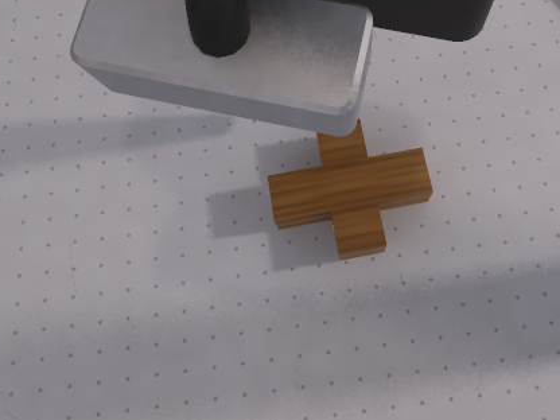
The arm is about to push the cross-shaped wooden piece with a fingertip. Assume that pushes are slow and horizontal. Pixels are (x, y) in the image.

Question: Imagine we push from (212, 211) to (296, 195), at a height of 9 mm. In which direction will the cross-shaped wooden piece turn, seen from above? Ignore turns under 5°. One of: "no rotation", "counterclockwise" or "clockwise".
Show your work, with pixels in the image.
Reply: In the image, it goes mostly right.
The center of mass is at (349, 189).
The push's line passes through the center of mass.
Pushing right, through the center of mass, slides it with almost no turn.
Answer: no rotation
